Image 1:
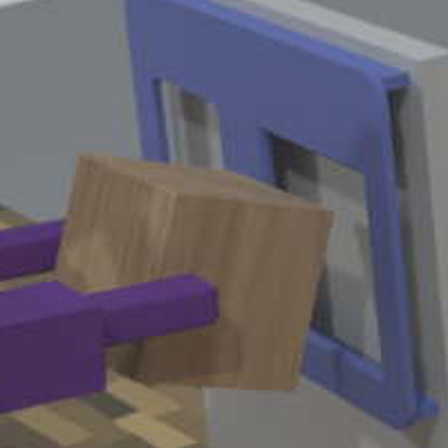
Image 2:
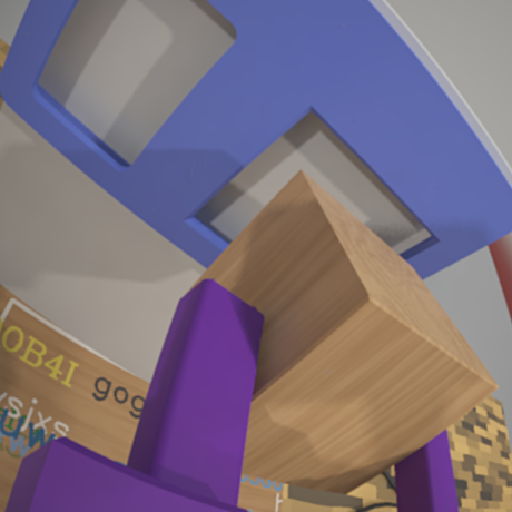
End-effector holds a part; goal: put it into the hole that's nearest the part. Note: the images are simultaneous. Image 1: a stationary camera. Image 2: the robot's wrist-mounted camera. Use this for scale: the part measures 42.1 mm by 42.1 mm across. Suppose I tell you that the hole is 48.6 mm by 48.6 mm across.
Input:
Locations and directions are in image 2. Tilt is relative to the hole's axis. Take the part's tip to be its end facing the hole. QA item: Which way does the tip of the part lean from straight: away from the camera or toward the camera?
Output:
The tip leans 14° away from the camera.
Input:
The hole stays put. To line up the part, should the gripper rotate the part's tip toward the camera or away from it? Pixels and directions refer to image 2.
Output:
Rotate the tip 14° toward the camera.
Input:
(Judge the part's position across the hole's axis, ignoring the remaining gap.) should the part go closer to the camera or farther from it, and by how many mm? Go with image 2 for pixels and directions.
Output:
closer to the camera, 3.1 mm
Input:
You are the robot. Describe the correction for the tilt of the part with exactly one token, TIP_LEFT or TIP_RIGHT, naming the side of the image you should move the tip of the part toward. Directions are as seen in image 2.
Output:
TIP_RIGHT
